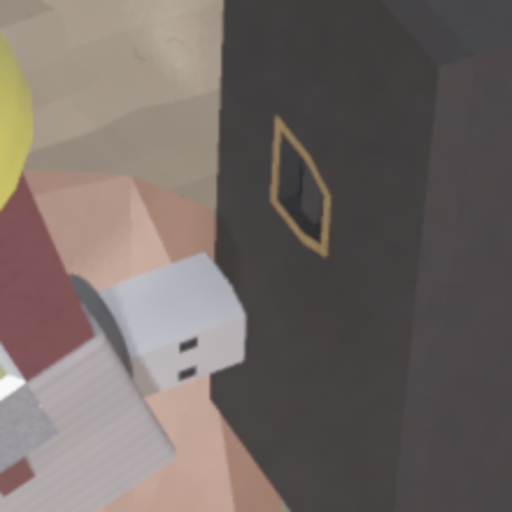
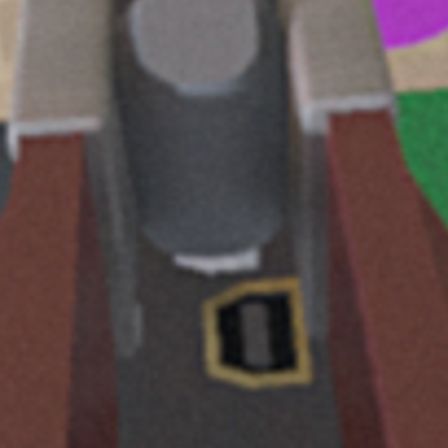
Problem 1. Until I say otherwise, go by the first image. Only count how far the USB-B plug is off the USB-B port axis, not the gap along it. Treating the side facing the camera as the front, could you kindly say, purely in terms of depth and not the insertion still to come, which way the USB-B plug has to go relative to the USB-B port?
Toward the front

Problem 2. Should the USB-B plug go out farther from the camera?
No

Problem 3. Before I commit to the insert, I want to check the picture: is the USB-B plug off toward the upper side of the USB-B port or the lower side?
It's off toward the lower side in the picture.
